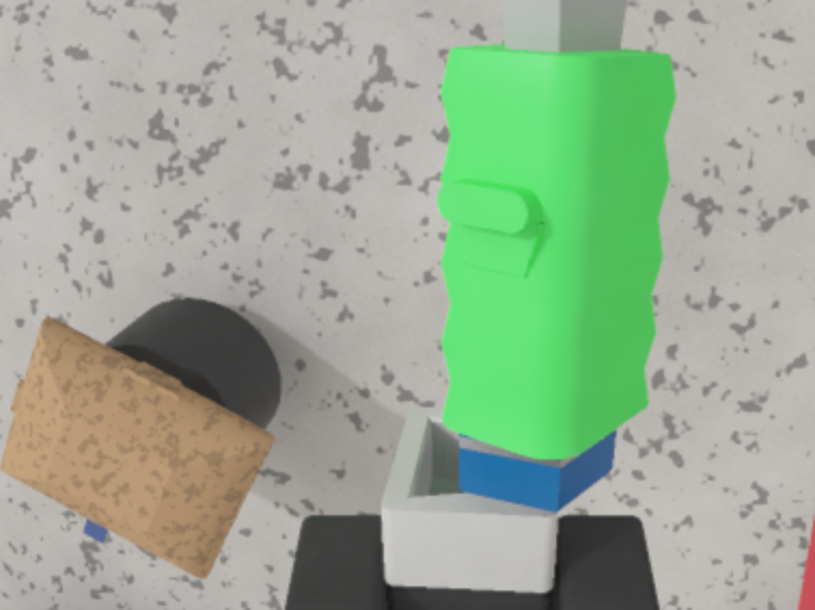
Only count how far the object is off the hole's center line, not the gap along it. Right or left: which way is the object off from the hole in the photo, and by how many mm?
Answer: Right, 6 mm
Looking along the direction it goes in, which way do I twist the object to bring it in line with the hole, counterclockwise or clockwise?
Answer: Twist it 33° counterclockwise.
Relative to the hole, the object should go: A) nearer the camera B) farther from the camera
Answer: B
